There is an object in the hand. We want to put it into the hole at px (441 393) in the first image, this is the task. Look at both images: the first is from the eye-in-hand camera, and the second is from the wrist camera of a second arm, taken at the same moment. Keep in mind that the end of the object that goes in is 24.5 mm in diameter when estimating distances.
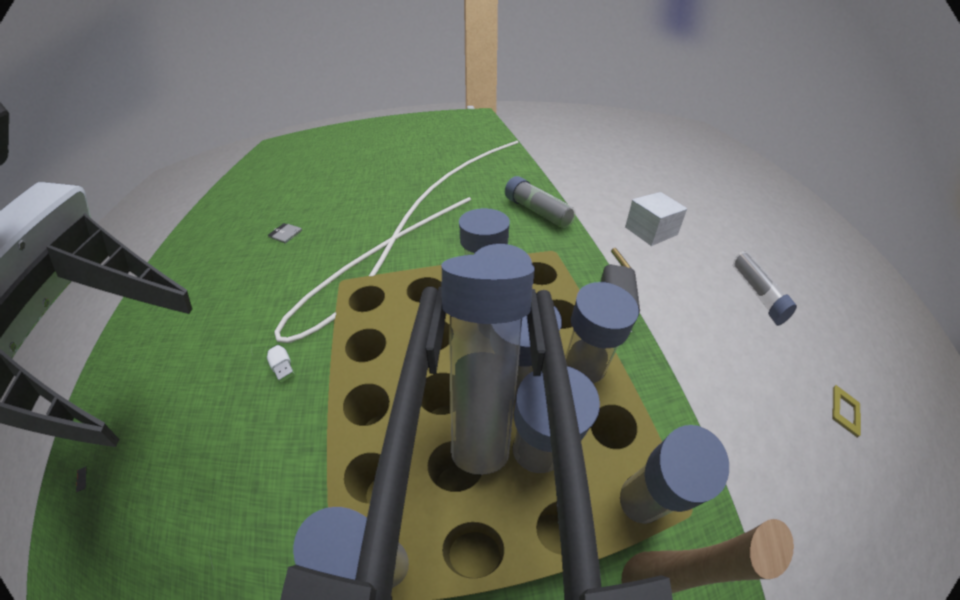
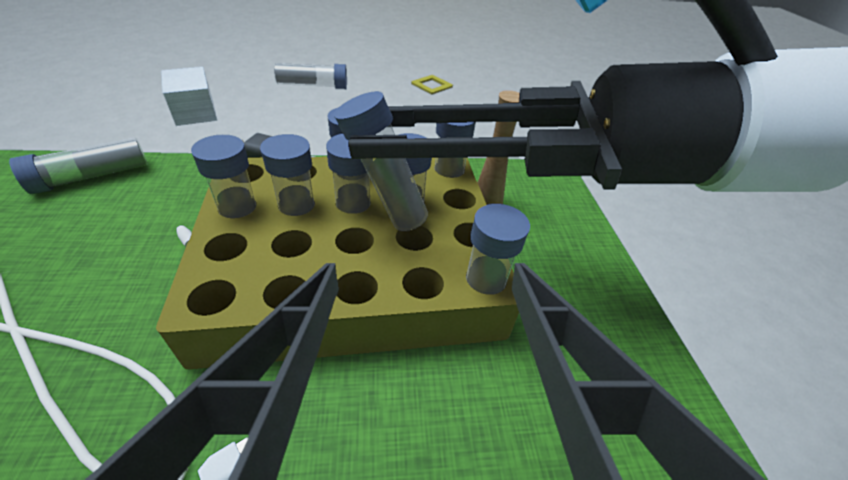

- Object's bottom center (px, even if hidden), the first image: (480, 454)
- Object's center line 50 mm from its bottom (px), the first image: (484, 357)
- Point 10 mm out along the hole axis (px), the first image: (439, 382)
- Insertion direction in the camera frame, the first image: [0.00, 0.72, 0.70]
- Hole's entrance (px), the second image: (354, 240)
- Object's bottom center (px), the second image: (411, 219)
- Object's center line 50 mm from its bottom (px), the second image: (382, 156)
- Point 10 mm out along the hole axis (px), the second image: (353, 228)
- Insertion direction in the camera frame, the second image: [-0.08, 0.71, 0.70]
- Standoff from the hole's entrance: 6 mm
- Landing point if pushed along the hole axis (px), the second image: (410, 225)
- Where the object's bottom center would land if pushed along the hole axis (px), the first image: (480, 458)

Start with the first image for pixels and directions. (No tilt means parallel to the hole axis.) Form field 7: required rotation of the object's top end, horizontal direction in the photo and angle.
Left, 5°

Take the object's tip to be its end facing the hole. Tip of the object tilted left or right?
Left

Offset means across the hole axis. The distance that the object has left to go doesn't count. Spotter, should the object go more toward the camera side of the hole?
No

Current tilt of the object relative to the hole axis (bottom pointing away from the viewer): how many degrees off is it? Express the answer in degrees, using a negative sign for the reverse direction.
-23

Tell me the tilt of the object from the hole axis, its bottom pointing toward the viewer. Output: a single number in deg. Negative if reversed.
23
